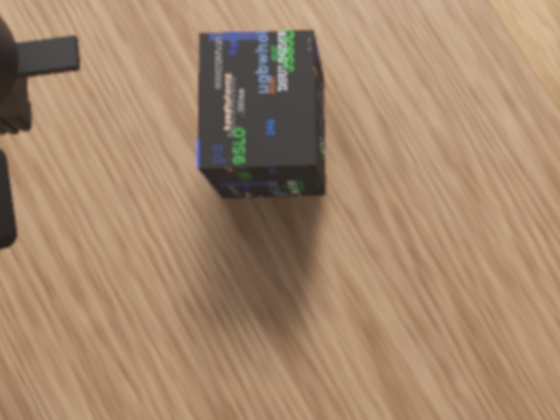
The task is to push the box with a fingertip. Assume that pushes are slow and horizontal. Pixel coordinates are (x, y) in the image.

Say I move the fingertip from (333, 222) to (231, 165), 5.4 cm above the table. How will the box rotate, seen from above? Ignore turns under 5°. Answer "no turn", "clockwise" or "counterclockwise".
clockwise
